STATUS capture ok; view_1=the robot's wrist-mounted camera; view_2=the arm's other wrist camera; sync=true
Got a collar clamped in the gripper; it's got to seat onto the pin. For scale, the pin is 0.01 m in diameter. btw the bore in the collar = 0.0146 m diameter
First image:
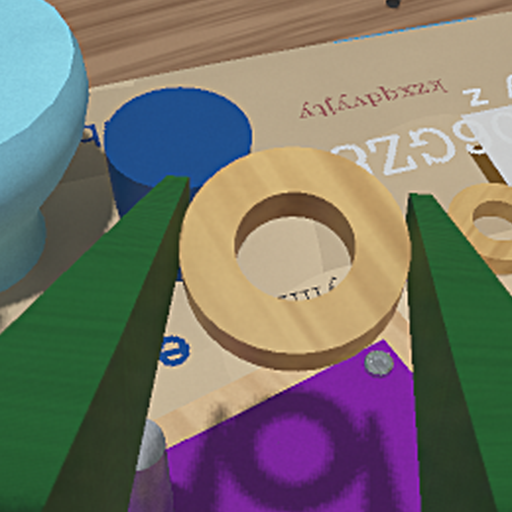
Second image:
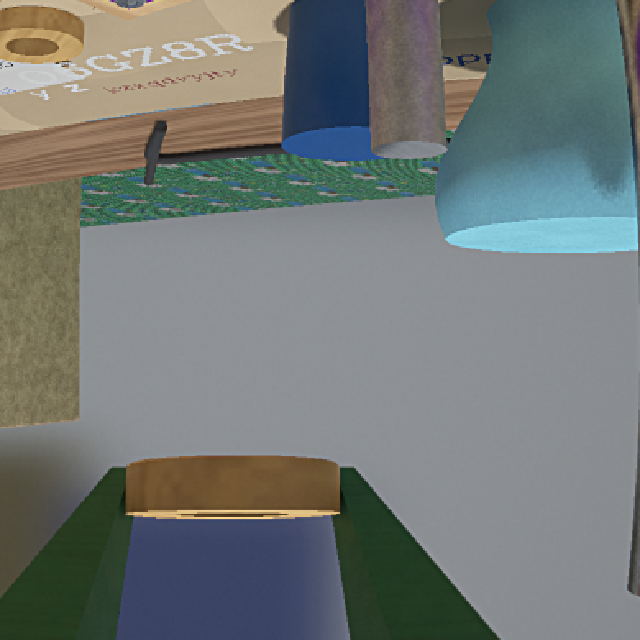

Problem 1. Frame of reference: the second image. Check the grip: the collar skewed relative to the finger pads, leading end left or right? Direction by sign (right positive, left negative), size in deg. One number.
0
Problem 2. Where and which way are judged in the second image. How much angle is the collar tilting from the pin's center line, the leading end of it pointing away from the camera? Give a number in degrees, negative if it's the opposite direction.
14
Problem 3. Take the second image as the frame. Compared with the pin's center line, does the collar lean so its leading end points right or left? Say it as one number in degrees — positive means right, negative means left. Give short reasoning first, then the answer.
Leading end at (232, 466)
10 mm back along its center line: (233, 542)
If it were straight, that would be at (232, 540)
The difference has a component of 2.3 px right
At about 7.57 px/mm, that's 2.3 / 7.57 = 0.3 mm
Its back end leans asin(0.3 / 10) = 2° that way, so its leading end points left
=> -2
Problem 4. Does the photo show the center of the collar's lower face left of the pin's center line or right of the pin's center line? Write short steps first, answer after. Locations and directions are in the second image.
Leading end at (232, 466), pin at (409, 150)
Gap along the axis ≈ 41.3 mm
Pushed straight on, it lands at (232, 155)
Its miss has a component of 177.1 px left
Scale that way ≈ 7.6 px/mm
Offset = 177.1 / 7.6 = 23.3 mm
=> Left
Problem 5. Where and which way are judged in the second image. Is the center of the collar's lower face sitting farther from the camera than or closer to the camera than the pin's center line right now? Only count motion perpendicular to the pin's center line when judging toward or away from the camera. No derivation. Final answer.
Farther
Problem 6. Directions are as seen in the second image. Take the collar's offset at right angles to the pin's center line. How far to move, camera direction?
1.7 mm toward the camera.
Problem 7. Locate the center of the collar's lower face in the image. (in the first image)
(293, 267)
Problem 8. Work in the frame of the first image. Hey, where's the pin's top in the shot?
(133, 443)
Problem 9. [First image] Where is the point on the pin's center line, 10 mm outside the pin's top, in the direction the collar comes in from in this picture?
(128, 410)
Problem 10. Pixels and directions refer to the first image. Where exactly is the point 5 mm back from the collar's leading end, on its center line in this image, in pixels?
(294, 249)
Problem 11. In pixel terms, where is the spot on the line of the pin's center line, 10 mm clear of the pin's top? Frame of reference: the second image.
(411, 225)
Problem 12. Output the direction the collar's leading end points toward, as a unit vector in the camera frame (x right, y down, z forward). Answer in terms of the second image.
[0.00, -0.96, 0.27]
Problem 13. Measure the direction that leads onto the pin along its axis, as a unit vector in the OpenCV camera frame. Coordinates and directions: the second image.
[0.00, -1.00, 0.03]
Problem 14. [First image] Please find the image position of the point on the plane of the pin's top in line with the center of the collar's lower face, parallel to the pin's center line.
(281, 432)
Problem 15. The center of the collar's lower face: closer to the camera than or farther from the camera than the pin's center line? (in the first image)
Farther
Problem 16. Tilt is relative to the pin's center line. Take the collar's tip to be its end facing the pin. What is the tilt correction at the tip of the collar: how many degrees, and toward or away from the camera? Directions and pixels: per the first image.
14° toward the camera
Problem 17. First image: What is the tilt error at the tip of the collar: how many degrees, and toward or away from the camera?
14° away from the camera
